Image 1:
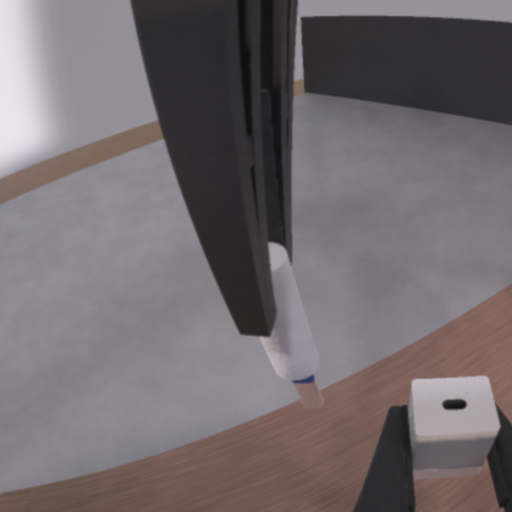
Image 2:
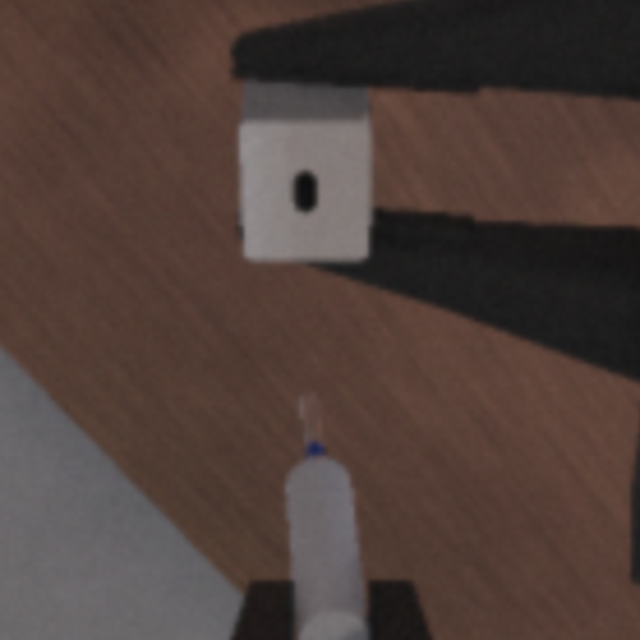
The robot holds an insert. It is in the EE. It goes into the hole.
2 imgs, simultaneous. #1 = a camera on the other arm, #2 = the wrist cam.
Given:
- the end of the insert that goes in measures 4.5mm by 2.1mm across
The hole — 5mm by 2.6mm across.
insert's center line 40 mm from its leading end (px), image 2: [333, 637]
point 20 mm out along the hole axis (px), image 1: [469, 342]
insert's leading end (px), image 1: [314, 404]
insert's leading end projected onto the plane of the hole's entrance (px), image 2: [310, 403]
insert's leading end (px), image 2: [310, 405]

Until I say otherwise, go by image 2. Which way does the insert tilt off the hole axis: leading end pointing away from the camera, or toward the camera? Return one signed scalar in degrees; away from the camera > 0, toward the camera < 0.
-6

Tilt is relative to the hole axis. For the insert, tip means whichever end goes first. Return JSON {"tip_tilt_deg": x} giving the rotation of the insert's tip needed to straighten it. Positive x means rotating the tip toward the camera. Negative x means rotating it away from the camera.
{"tip_tilt_deg": -6}
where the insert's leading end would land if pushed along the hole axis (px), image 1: [314, 405]
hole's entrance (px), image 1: [454, 404]
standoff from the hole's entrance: 0.4 mm

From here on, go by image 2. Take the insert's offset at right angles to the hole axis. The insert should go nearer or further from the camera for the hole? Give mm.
Nearer, 29.1 mm.
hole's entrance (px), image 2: [305, 192]
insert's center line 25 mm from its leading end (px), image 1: [283, 329]

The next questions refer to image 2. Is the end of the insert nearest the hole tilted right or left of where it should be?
left

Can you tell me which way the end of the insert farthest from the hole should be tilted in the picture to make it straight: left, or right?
Left

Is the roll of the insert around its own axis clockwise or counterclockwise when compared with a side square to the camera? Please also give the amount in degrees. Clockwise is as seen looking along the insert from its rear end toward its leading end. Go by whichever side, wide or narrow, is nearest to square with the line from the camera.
Hard to tell from this view: somewhere between 20 deg clockwise and 10 deg counterclockwise. I'd look again from closer, or from another side.
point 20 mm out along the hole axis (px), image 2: [303, 273]
